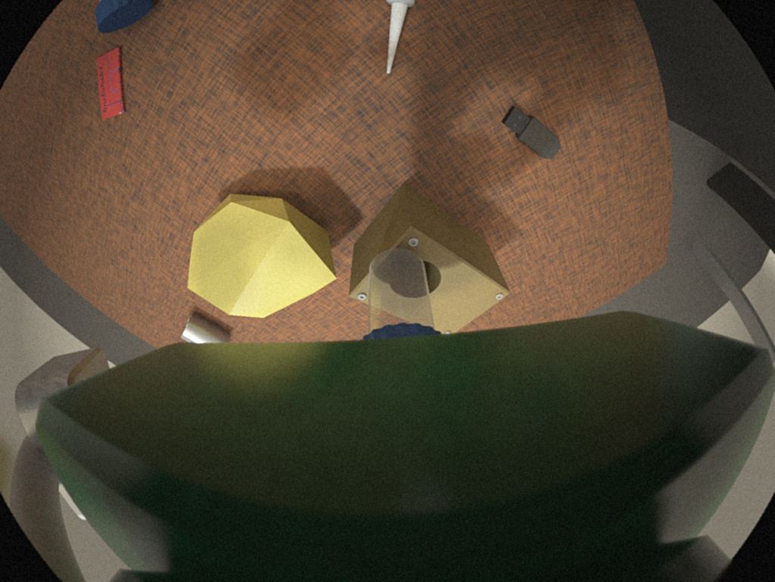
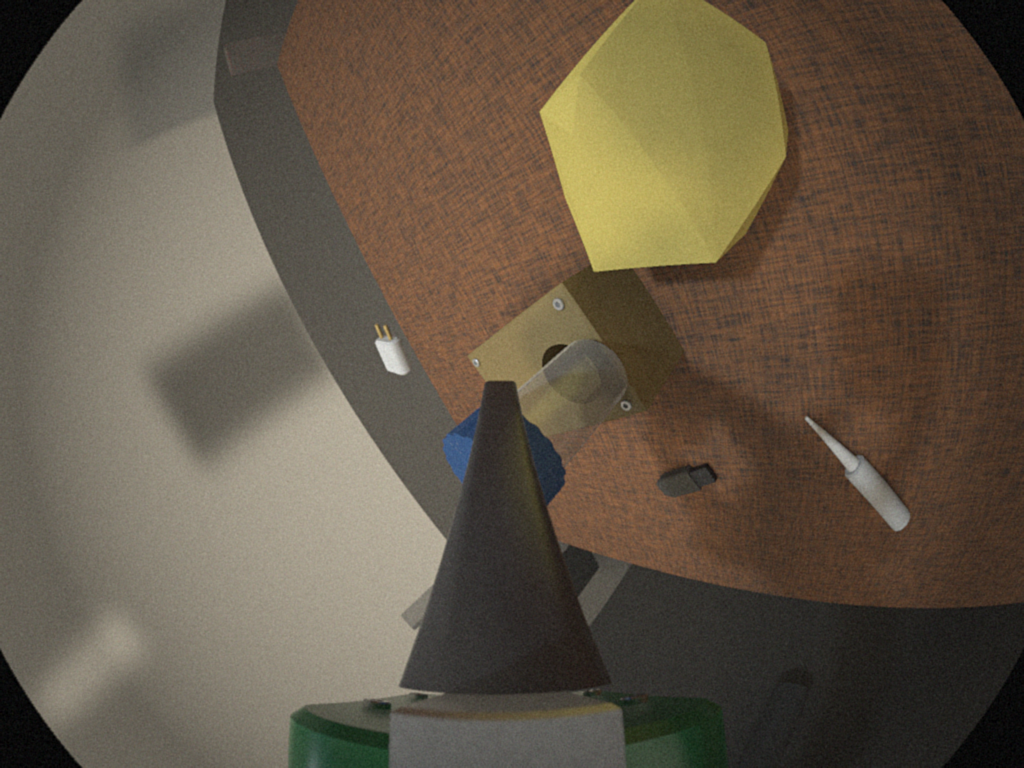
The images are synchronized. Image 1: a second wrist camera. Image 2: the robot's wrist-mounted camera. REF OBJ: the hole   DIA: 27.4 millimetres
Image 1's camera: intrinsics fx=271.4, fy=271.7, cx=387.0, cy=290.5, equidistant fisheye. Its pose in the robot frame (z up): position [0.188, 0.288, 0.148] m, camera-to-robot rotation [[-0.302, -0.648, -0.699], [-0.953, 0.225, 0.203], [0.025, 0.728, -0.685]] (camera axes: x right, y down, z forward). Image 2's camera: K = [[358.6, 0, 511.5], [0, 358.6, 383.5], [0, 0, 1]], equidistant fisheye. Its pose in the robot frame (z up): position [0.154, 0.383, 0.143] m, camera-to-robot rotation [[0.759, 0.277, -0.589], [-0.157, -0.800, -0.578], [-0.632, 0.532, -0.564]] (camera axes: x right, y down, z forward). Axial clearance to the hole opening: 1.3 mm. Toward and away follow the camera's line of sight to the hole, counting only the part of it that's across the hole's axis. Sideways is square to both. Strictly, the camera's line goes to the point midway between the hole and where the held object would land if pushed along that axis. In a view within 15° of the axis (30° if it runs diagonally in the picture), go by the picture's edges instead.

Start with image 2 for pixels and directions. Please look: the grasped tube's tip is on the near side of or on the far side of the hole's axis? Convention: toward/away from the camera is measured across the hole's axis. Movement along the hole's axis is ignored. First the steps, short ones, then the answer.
Image 2: leading end at (595, 371), hole at (570, 375)
Image 1: leading end at (396, 268), hole at (415, 280)
Let g be the gap along the axis, d the offset away from image 2's camera, and s the offset downward in image 2
s ≈ 5.6 mm
In image 2 it looks -7.5 mm out along the axis: 0.74 g + 0.67 d - 0.02 s = -7.5
In image 1 it looks -8.1 mm across the axis (right is positive): 0.87 d + 0.49 s = -8.1
Solving: g = 1.3 mm, d = -12.5 mm
=> Near side
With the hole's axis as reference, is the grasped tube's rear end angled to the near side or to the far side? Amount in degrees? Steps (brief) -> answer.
If it were straight, the grasped tube would be seen about 45° from end-on
It's seen about 45° from end-on
Its rear end leans 45 - 45 = 0°
=> 0 degrees
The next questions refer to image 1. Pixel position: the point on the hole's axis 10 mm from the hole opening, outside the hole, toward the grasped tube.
(417, 294)
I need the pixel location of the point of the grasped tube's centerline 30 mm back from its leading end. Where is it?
(400, 317)
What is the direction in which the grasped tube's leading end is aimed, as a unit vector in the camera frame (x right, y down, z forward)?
[-0.03, -0.73, 0.69]
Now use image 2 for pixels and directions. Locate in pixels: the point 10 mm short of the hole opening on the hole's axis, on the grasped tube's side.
(556, 388)
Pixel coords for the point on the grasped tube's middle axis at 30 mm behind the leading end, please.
(547, 420)
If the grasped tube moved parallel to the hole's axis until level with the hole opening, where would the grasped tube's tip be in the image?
(596, 369)
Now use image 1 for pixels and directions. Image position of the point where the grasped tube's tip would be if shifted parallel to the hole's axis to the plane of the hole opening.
(396, 266)
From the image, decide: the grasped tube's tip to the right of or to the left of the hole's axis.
Left
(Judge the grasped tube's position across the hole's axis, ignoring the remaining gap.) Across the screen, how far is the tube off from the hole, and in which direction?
8.6 mm to the left
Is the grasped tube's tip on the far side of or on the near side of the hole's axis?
Near side
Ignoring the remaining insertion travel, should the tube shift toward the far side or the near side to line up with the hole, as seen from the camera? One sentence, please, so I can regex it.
It should shift toward the far side.
